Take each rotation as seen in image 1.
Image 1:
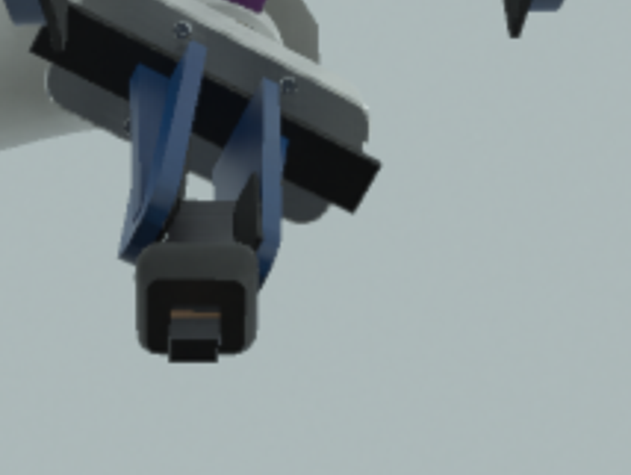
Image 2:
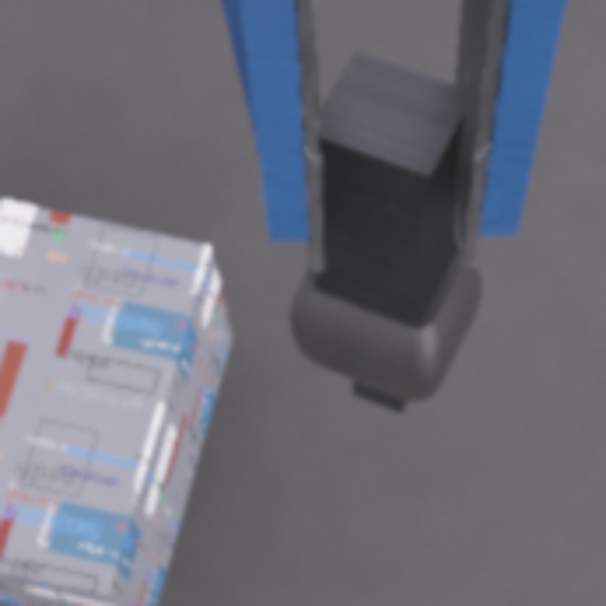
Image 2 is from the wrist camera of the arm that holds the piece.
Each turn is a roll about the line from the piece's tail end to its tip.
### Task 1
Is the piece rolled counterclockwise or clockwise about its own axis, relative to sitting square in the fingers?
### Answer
Counterclockwise
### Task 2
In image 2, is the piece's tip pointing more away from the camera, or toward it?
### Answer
Away
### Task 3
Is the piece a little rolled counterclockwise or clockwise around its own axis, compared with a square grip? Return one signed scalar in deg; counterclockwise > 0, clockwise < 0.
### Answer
27
